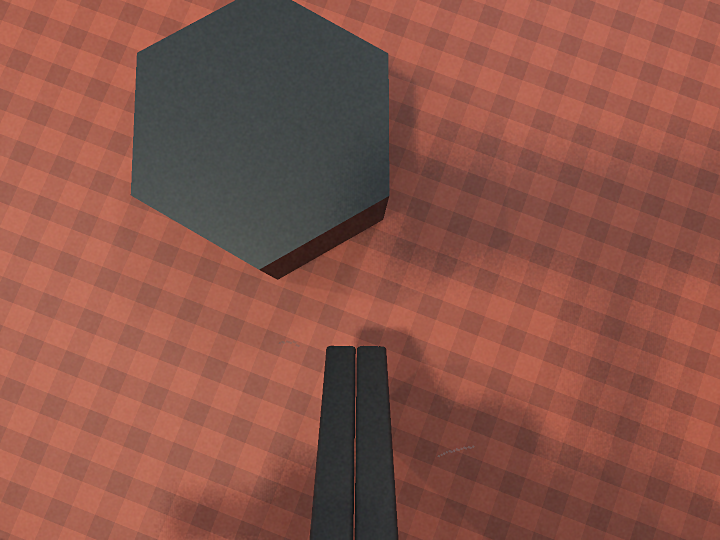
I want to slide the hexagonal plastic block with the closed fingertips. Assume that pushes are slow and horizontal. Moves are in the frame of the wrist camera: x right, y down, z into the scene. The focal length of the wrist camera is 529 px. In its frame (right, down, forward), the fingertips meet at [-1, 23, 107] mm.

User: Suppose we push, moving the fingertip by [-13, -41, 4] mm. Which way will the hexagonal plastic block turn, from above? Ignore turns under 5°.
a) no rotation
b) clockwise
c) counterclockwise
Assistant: a

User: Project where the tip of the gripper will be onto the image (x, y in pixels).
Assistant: [293, 183]

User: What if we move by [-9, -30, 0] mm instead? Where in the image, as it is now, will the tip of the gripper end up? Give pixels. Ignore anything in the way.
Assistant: [309, 234]
